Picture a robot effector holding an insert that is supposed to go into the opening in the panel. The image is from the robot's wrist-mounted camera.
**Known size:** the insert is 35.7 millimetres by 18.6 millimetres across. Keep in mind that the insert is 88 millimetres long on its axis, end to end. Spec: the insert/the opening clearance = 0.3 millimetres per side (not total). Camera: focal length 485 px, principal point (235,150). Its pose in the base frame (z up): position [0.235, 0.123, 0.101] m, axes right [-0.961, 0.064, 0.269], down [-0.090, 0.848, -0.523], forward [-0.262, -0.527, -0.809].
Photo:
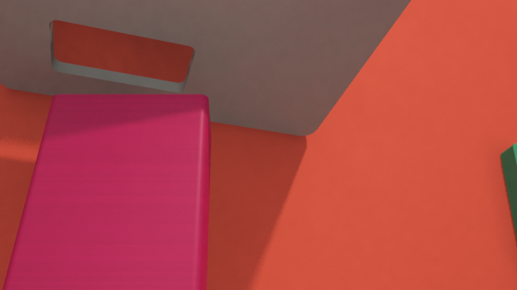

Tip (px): (136,118)
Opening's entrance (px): (122,59)
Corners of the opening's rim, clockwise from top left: (48,18), (196,47), (183,93), (51,70)
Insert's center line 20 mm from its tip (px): (126,191)
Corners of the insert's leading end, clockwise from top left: (50,94), (208,94), (211,140), (73,140)
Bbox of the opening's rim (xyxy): [48, 18, 196, 93]
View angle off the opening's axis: 48°
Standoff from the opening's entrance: 20 mm
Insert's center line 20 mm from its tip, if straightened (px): (126,191)
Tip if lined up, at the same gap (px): (111,120)
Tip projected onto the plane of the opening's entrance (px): (144,57)
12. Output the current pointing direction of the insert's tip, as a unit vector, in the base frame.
[-0.07, -1.00, 0.00]
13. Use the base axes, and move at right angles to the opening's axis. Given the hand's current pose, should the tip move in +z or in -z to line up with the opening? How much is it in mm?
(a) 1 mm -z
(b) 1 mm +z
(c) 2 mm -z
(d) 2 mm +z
c
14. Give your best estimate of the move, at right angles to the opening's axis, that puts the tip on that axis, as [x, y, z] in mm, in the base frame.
[5.7, -0.4, -2.5]
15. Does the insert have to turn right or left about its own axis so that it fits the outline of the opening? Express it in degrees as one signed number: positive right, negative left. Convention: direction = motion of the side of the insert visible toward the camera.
16
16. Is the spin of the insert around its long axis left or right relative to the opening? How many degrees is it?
16° left
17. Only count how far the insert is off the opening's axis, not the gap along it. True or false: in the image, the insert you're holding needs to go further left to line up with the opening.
True
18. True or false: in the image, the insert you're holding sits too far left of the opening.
False
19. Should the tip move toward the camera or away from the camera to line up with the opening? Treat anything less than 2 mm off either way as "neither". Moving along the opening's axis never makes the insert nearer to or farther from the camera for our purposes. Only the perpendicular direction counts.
Away
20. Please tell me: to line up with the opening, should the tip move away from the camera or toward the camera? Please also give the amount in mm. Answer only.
3 mm away
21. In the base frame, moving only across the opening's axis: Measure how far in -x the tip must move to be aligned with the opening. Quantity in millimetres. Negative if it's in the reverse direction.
-6
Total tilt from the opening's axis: 0°
